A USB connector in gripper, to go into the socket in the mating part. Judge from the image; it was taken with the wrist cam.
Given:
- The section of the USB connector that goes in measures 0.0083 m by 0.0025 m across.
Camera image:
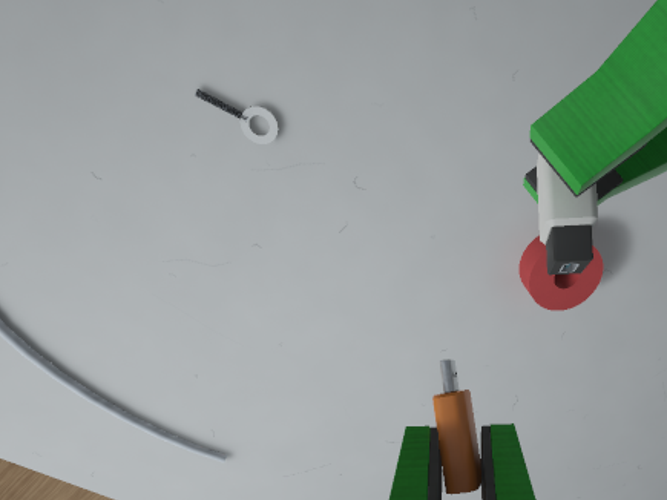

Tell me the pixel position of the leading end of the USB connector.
(447, 360)

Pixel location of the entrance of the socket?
(568, 268)

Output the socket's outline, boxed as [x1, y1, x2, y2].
[560, 263, 577, 272]

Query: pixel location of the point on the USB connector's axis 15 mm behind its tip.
(457, 429)

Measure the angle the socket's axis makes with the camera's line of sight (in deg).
77

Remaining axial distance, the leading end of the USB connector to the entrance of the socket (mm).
21.3 mm

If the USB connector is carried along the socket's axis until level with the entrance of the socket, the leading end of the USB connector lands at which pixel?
(444, 264)

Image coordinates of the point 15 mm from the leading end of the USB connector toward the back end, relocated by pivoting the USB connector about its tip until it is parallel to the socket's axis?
(448, 429)

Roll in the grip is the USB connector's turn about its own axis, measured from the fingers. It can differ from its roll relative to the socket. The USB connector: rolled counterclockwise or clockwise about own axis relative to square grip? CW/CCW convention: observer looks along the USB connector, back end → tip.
Counterclockwise

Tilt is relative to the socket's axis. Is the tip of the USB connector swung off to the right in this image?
No.

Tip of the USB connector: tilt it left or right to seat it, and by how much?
Right by 7°

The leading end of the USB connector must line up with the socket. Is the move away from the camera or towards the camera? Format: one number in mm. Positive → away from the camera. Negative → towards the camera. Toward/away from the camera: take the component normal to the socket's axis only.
9.9

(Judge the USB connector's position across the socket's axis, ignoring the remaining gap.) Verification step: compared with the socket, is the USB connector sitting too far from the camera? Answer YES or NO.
NO

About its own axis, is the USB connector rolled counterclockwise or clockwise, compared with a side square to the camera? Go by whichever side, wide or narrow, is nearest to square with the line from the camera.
Counterclockwise

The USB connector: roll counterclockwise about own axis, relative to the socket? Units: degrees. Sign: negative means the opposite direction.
3
